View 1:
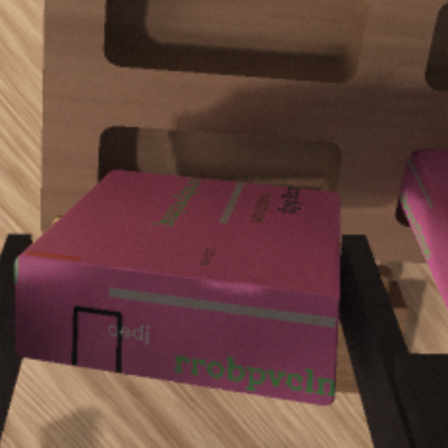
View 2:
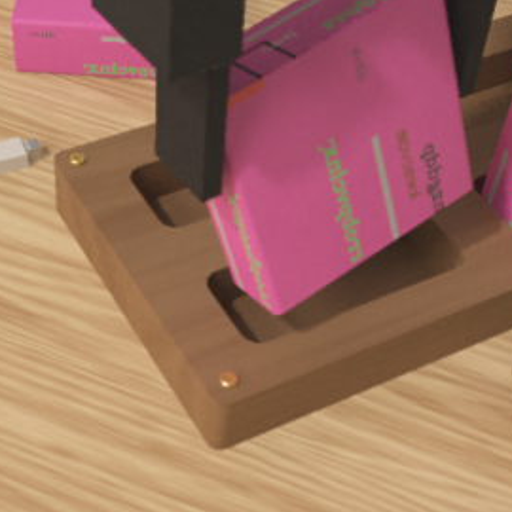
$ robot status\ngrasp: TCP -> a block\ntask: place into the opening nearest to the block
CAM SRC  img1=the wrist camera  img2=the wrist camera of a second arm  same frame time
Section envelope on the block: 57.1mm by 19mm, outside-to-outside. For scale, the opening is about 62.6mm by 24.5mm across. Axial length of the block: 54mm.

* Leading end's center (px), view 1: (219, 218)
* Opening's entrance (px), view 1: (218, 174)
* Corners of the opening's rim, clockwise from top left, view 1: (100, 124), (344, 142), (330, 221), (96, 204)
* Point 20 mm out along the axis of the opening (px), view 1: (221, 223)
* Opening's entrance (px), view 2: (337, 269)
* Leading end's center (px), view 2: (353, 234)
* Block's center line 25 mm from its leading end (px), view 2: (331, 145)
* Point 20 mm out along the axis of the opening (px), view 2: (350, 208)
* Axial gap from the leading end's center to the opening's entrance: 14.3 mm
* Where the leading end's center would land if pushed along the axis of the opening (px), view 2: (344, 277)
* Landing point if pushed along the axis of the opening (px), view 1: (217, 183)

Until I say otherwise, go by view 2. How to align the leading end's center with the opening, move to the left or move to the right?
Left

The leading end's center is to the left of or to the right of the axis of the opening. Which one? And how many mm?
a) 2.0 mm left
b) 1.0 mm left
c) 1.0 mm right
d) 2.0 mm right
d

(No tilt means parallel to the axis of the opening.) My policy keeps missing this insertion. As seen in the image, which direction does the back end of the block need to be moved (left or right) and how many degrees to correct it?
Right, 21 degrees

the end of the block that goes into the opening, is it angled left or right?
right

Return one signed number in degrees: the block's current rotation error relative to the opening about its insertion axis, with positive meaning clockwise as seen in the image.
-5

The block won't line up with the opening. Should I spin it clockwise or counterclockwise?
Spin it 5° clockwise.

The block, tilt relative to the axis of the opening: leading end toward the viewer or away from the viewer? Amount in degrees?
3° toward

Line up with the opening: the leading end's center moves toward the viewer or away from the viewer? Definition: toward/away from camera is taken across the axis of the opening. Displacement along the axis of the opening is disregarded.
Away

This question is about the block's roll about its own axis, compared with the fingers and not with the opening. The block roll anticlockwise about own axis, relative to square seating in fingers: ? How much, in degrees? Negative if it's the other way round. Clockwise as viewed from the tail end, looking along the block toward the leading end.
-2
